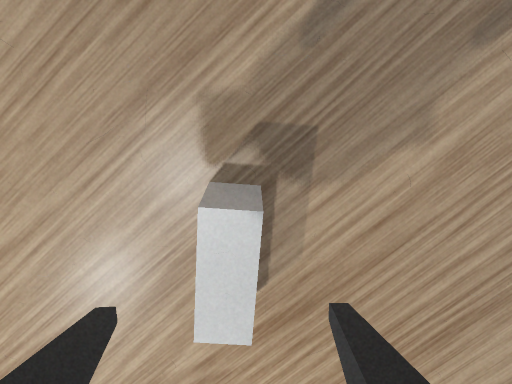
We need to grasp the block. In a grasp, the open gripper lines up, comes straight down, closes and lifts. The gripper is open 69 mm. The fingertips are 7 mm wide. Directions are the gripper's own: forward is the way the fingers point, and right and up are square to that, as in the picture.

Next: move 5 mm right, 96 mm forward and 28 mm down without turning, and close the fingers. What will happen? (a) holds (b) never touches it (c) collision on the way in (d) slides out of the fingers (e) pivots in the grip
a

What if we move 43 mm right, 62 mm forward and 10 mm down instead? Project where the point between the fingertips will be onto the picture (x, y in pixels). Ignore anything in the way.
[317, 251]

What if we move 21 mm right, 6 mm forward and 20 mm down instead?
[284, 350]

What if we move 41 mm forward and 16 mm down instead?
[231, 285]

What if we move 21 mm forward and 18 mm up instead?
[225, 235]

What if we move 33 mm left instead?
[120, 313]

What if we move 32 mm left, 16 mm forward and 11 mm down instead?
[143, 312]

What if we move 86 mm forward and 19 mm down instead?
[235, 248]
